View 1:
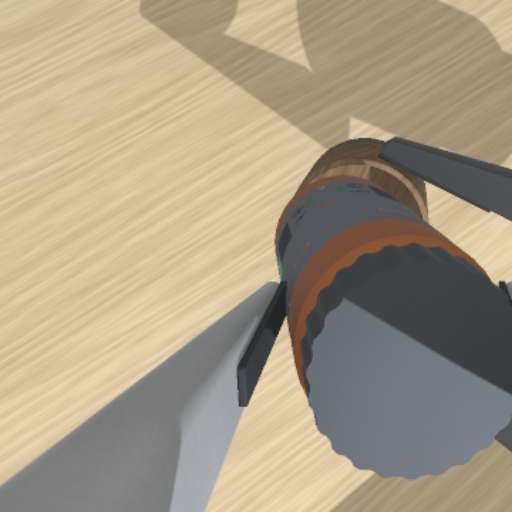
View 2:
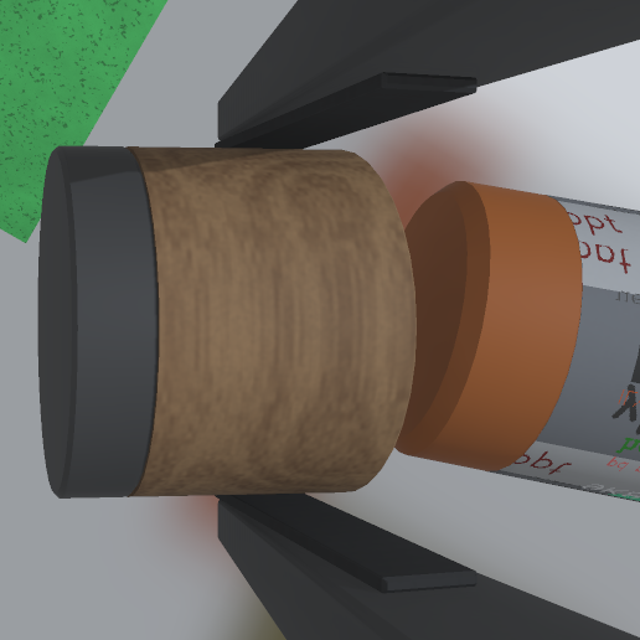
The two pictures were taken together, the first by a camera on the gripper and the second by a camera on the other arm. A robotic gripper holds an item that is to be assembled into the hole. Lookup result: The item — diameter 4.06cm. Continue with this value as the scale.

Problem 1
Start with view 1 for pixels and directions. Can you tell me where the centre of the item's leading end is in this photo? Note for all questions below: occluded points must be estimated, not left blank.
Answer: [341, 238]
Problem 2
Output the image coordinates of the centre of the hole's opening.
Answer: [357, 228]
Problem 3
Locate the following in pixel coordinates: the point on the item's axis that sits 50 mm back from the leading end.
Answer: [369, 285]
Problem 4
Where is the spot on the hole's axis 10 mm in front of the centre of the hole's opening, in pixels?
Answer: [355, 238]
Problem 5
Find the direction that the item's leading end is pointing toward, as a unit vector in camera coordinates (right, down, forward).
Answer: [-0.24, -0.12, 0.96]
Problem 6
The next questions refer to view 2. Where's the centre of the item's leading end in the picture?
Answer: [413, 315]
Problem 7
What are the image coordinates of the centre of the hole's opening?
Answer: [332, 320]
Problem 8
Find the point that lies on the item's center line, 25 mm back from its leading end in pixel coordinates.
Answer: [588, 347]
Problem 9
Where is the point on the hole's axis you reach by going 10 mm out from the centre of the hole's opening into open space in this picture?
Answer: [400, 319]
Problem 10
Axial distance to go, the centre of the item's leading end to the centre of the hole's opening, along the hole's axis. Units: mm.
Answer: 14.1 mm
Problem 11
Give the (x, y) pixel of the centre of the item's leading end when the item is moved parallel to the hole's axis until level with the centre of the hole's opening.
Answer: [320, 315]
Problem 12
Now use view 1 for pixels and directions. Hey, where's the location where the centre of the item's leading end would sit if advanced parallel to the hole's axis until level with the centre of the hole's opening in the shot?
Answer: [345, 225]
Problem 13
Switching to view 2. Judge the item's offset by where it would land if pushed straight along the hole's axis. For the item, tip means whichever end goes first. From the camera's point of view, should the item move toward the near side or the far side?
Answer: Toward the near side.
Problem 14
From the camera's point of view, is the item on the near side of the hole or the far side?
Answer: The far side.
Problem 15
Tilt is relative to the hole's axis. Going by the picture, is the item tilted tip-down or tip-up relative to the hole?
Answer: tip-up
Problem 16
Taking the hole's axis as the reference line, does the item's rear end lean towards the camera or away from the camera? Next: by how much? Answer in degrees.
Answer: Towards, 10°
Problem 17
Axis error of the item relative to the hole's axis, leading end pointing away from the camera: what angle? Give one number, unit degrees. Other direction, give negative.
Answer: 10
